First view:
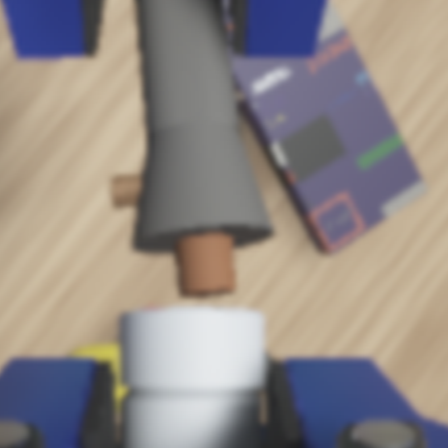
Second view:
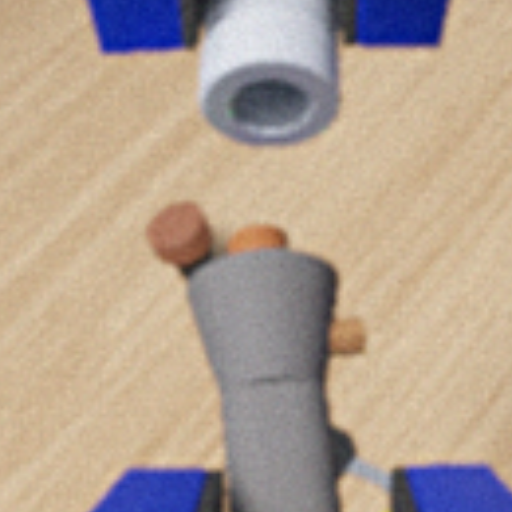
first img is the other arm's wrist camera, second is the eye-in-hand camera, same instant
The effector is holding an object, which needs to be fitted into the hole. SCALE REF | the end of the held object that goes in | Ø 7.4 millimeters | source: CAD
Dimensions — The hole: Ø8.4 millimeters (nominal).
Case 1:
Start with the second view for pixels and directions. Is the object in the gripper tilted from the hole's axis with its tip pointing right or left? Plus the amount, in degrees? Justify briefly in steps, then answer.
Tip at (258, 239)
30 mm back along its center line: (282, 481)
If it were straight, that would be at (256, 479)
The difference has a component of 26.9 px right
At about 9.38 px/mm, that's 26.9 / 9.38 = 2.9 mm
Its rear end leans asin(2.9 / 30) = 6° that way, so its tip points left
Final answer: left, 6 deg
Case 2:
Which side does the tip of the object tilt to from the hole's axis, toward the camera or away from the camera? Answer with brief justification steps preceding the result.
Tip at (258, 239)
30 mm back along its center line: (282, 481)
If it were straight, that would be at (256, 479)
The difference has a component of 2.5 px away from the camera
At about 2.8 px/mm, that's 2.5 / 2.8 = 0.9 mm
Its rear end leans asin(0.9 / 30) = 2° that way, so its tip points toward the camera
Final answer: toward
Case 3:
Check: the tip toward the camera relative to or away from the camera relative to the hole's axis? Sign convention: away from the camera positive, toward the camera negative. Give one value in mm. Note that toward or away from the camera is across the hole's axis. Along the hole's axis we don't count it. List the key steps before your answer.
The second view: tip at (258, 239), hole at (270, 107)
The first view: tip at (207, 294), hole at (190, 313)
Let g be the gap along the axis, d the offset away from the second view's camera, and s the offset to the right in the second view
s ≈ -1.1 mm
In the second view it looks 15.9 mm out along the axis: 0.76 g + 0.65 d = 15.9
In the first view it looks 2.4 mm out along the axis: 1.0 g - 0.08 d = 2.4
Solving: g = 4.0 mm, d = 19.8 mm
Final answer: 19.8
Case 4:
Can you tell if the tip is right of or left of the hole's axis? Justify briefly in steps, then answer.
Tip at (258, 239), hole at (270, 107)
Gap along the axis ≈ 4.1 mm
Pushed straight in, it lands at (259, 211)
Its miss has a component of 9.6 px left
Scale that way ≈ 8.82 px/mm
Offset = 9.6 / 8.82 = 1.1 mm
Final answer: left
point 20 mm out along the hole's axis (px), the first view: (190, 125)
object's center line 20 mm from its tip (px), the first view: (192, 138)
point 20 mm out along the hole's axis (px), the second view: (268, 270)
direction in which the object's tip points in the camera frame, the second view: [-0.11, -0.91, 0.39]
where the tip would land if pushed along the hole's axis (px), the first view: (207, 327)
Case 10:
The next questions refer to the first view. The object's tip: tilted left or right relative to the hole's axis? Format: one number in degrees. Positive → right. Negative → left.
5
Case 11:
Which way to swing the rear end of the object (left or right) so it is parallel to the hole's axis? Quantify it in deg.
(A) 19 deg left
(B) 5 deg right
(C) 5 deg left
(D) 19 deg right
B
